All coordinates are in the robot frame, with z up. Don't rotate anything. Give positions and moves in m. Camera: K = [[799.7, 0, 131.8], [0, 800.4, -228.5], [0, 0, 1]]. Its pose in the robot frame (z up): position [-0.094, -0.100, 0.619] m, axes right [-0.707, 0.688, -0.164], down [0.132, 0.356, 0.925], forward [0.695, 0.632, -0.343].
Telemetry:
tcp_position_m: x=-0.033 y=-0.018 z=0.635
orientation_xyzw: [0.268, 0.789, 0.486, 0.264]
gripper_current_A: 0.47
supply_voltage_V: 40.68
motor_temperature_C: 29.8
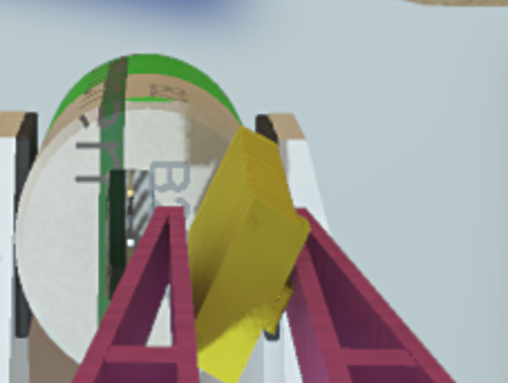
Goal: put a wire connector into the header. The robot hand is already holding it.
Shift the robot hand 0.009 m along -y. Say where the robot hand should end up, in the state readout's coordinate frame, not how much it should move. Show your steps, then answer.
Now at x=-0.033 y=-0.018 z=0.635
Move by x=0.000 y=-0.009 z=0.000
x: -0.033 + 0.000 = -0.033
y: -0.018 - 0.009 = -0.027
z: 0.635 + 0.000 = 0.635
Answer: x=-0.033 y=-0.027 z=0.635
